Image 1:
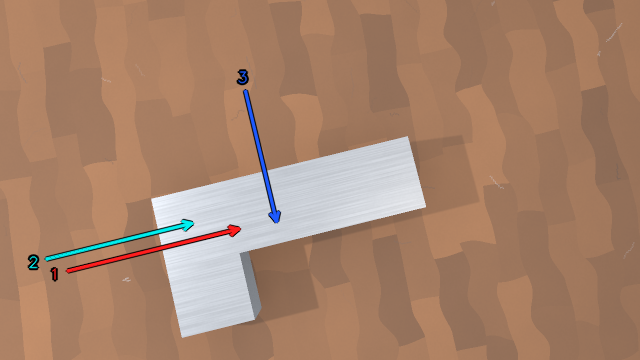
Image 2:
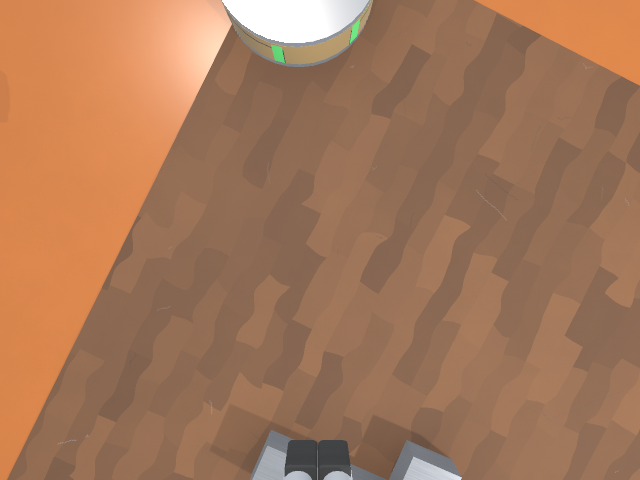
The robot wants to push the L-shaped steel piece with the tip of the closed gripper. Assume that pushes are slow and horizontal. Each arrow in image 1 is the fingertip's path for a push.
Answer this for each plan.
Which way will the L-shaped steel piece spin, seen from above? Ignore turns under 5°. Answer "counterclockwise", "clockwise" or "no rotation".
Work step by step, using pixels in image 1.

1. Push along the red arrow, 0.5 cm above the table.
Center of mass: (275, 220)
Path: (68, 270) to (238, 229)
The line of the push goes through the center of mass.
That leaves almost no lever to turn it.
Answer: no rotation
